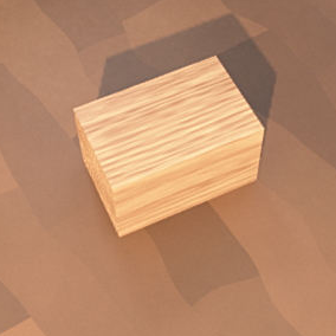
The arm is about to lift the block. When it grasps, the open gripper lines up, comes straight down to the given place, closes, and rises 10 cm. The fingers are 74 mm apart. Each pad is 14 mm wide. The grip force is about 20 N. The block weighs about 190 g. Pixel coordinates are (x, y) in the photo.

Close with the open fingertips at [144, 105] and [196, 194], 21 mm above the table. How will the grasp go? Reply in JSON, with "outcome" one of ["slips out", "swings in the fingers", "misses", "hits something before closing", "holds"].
{"outcome": "holds"}
